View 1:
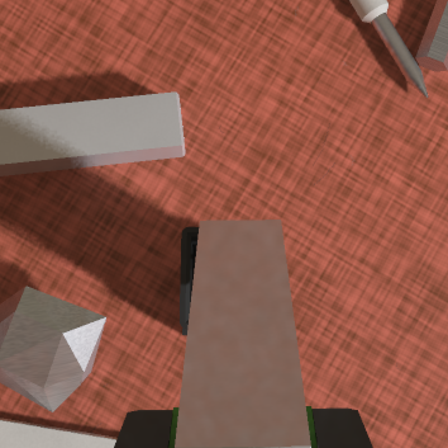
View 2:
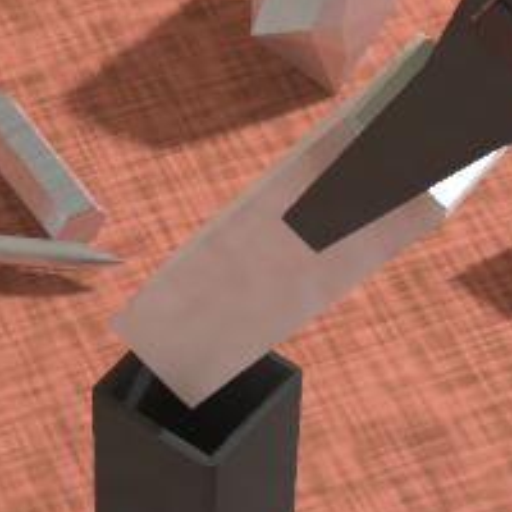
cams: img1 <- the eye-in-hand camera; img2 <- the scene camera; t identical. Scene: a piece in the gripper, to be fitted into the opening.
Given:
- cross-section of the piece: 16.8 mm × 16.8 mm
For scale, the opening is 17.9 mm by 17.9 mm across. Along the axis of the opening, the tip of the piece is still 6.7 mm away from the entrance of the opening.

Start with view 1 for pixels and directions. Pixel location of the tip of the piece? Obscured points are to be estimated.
(240, 255)
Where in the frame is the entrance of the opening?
(231, 278)
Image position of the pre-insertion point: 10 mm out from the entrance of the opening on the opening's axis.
(232, 274)
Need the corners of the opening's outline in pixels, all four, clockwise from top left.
(190, 236), (272, 237), (271, 320), (189, 318)
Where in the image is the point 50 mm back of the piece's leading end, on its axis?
(242, 382)
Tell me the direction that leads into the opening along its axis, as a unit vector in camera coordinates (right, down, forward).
[-0.03, 0.12, 0.99]
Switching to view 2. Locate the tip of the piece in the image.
(182, 329)
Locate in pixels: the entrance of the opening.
(197, 381)
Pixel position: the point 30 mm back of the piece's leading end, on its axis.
(267, 259)
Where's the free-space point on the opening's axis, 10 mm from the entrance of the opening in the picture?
(198, 336)
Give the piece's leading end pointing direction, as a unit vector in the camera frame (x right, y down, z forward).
[-0.32, 0.30, 0.90]
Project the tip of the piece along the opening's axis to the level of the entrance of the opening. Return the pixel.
(181, 359)
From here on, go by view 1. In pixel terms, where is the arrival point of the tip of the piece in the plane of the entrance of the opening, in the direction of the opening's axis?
(239, 258)
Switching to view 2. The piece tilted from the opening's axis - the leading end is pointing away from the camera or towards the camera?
Away
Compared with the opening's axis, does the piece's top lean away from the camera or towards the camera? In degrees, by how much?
Towards, 19°
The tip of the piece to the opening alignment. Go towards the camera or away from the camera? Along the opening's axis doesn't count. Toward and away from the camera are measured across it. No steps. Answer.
Towards
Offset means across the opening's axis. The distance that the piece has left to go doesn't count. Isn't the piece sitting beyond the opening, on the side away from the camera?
Yes
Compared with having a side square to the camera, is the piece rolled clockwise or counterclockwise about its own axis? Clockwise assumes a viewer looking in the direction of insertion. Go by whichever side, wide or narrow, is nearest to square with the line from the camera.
Counterclockwise
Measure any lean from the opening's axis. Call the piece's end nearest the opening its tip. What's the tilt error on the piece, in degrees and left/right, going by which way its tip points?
22° left
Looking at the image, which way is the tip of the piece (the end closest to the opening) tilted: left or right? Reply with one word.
left
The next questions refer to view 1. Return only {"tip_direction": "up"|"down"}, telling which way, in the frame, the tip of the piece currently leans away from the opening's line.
{"tip_direction": "up"}
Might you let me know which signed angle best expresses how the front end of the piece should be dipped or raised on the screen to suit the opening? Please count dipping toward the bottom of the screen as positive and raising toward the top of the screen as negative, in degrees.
+29°
